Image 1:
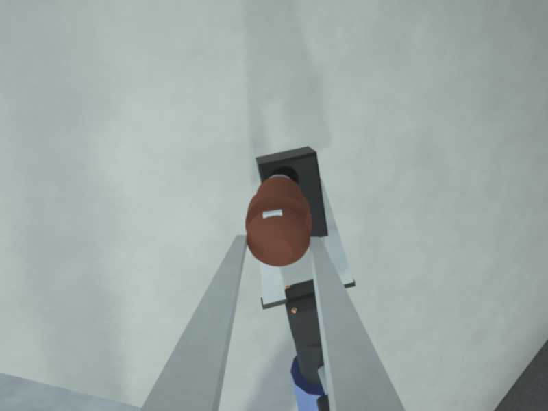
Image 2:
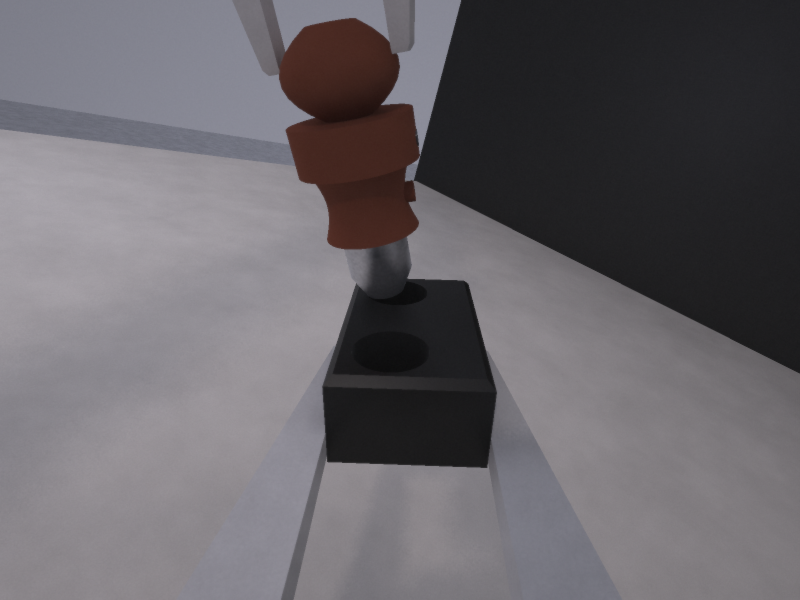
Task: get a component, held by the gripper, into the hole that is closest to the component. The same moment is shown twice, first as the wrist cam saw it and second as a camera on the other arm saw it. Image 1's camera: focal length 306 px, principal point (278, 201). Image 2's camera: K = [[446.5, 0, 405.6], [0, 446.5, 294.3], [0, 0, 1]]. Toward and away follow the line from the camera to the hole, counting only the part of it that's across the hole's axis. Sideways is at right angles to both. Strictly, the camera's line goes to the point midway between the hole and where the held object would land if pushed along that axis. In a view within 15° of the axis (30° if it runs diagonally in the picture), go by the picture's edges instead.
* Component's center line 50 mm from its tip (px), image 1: (278, 219)
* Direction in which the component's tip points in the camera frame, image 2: [0.16, 0.86, 0.48]
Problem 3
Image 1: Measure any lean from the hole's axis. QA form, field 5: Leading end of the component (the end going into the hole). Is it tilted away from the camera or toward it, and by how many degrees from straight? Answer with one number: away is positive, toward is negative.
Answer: -2°
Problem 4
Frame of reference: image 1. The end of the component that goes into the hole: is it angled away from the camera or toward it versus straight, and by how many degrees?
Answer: Toward the camera, 2°
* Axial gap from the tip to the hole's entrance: 1.5 mm
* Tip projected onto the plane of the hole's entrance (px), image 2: (385, 293)
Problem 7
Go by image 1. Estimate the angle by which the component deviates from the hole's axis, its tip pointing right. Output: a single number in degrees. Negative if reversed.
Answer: 11
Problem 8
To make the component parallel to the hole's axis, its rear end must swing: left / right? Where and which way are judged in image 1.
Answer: Right
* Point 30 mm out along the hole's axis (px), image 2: (398, 208)
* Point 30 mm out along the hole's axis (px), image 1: (292, 193)
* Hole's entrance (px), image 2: (397, 292)
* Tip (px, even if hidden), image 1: (279, 184)
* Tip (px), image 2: (385, 289)
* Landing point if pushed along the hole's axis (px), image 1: (279, 183)
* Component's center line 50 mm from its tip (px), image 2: (355, 144)
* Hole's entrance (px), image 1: (284, 180)
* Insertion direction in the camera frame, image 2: [-0.02, 0.91, 0.41]
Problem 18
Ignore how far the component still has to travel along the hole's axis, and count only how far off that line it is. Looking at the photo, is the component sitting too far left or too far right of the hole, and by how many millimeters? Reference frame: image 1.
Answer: Too far left, 4.3 mm
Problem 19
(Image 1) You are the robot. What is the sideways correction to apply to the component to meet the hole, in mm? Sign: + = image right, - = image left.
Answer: +4.3 mm
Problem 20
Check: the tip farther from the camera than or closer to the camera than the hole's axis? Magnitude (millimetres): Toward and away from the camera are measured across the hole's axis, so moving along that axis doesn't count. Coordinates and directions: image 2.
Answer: Closer, 1.1 mm
